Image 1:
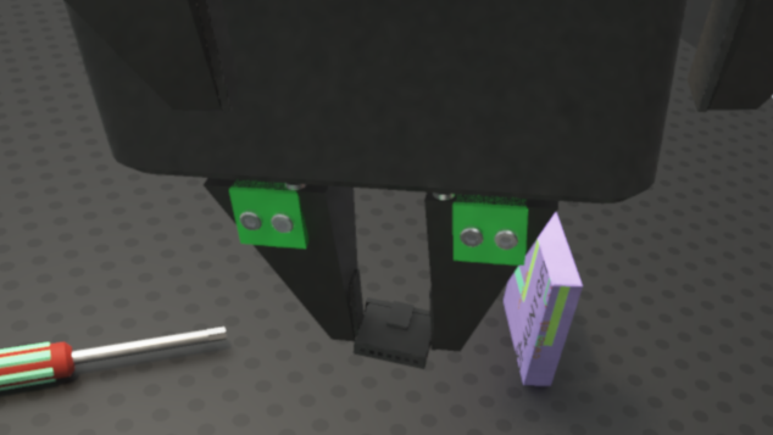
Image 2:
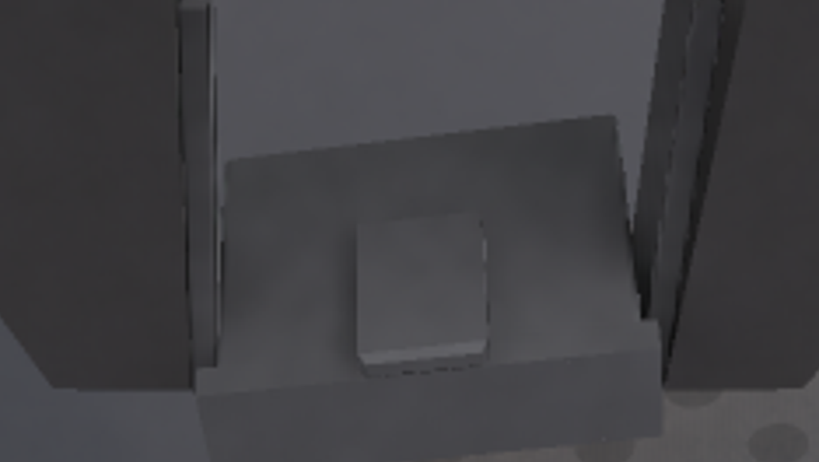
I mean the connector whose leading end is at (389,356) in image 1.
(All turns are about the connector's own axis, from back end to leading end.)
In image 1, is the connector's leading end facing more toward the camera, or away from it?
Toward
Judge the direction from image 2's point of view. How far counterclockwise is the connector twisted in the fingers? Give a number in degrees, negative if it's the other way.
9
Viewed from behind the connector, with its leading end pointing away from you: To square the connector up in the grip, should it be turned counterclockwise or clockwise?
Clockwise
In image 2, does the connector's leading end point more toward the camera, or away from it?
Away
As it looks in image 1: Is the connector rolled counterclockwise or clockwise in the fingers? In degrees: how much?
Clockwise, 9 degrees
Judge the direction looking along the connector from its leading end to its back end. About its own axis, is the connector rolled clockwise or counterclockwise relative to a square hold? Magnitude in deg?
Clockwise, 9 degrees
